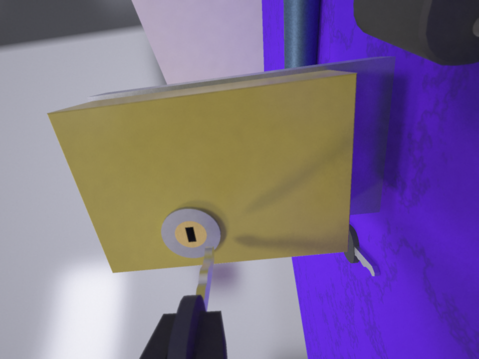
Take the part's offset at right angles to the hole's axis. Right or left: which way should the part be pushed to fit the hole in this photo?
It should be pushed to the left.

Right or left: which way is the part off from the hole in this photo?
It's off to the right.

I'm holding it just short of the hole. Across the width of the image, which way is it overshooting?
To the right.
